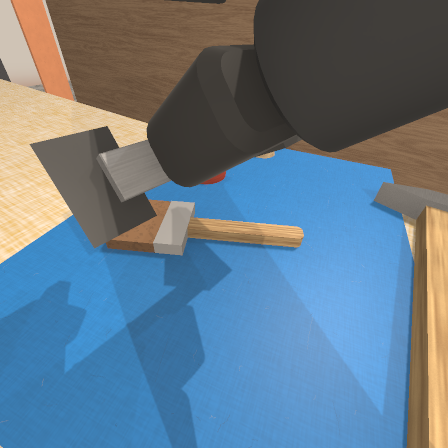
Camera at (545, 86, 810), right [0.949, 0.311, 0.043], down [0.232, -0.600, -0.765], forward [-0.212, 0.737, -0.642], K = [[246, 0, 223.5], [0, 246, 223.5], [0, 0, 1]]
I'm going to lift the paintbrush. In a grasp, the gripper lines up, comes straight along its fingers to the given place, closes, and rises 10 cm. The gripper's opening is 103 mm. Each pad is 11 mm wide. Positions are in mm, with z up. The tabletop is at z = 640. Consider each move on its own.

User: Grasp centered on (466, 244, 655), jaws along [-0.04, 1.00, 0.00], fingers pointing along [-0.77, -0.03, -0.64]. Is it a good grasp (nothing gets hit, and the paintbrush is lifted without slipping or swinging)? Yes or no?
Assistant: No

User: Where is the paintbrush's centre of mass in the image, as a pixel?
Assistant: (185, 226)

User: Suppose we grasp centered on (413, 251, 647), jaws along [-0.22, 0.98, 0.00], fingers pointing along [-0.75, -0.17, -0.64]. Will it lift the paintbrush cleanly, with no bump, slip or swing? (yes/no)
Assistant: yes
